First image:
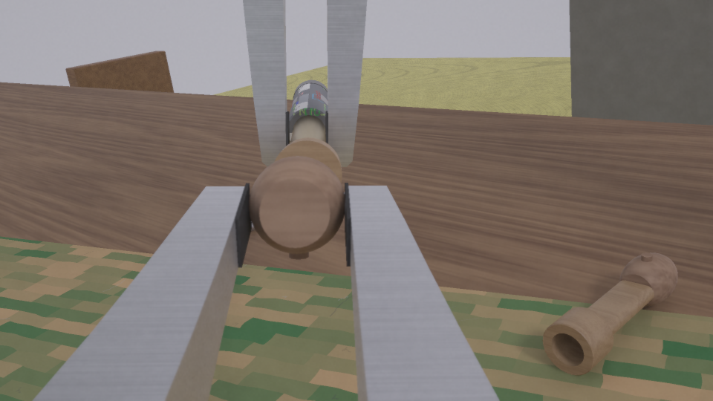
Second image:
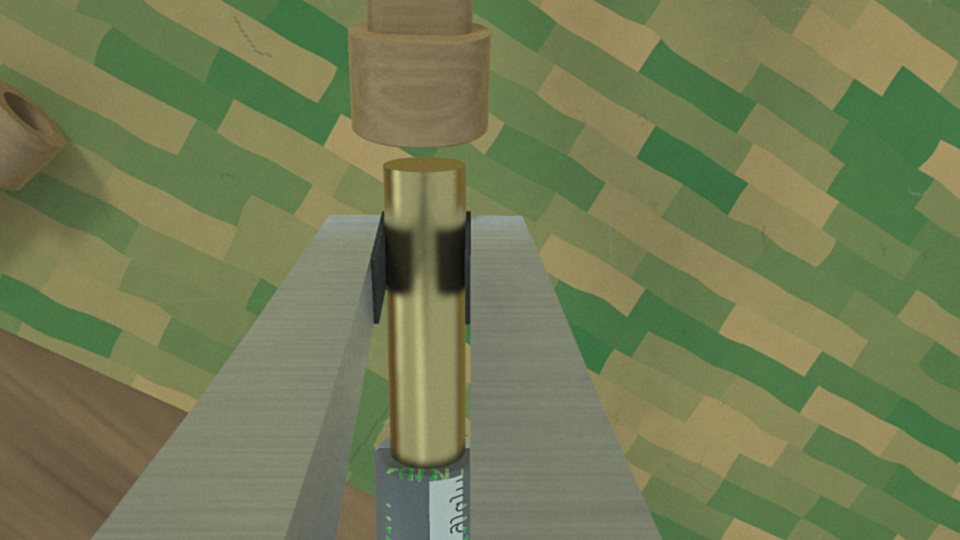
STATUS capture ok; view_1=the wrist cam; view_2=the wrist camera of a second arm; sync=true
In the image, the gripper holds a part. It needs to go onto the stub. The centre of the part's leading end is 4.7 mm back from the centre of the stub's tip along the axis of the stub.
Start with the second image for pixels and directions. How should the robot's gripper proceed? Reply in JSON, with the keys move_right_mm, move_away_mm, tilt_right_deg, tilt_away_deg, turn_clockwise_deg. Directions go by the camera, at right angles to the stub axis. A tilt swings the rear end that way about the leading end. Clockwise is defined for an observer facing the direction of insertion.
{"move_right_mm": 0.5, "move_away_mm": -1.6, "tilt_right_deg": -1, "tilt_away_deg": 8, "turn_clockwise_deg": 0}
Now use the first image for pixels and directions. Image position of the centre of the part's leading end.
x=308, y=170
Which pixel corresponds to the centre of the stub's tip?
x=306, y=160
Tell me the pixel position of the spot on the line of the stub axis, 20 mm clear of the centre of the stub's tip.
x=305, y=179
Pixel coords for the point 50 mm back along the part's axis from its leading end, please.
x=300, y=197
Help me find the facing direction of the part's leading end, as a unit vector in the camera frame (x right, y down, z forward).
[-0.03, -0.15, 0.99]
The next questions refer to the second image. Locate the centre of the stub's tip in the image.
x=424, y=164
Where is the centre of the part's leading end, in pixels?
x=420, y=127
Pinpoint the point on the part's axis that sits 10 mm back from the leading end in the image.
x=419, y=53
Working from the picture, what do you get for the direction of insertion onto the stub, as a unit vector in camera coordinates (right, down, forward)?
[-0.01, 0.95, 0.30]
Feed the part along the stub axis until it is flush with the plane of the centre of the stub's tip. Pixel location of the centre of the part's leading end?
x=420, y=162
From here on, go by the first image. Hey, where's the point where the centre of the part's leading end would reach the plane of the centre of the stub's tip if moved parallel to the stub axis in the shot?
x=309, y=166
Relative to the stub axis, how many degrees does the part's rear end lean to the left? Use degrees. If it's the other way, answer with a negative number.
+1
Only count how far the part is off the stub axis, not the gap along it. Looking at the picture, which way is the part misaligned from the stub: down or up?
Down
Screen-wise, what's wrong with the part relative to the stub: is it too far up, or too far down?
It's too far down on the screen.
